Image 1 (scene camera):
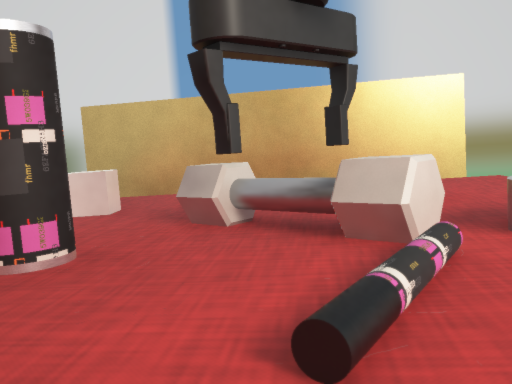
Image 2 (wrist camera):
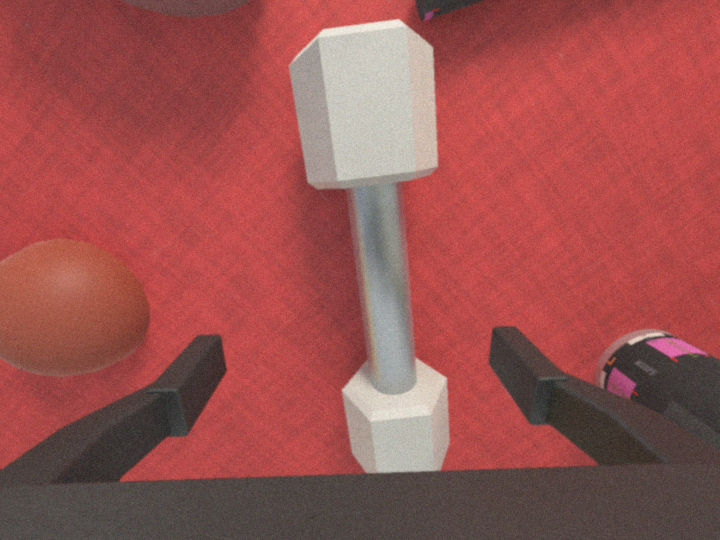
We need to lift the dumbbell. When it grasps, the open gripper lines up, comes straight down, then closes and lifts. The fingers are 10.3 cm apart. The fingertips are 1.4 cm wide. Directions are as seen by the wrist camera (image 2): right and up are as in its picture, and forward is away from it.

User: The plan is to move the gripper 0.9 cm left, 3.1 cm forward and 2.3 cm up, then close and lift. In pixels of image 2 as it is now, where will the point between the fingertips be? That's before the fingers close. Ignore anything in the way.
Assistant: (339, 286)

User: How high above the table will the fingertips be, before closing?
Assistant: 1.9 cm

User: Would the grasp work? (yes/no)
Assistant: yes
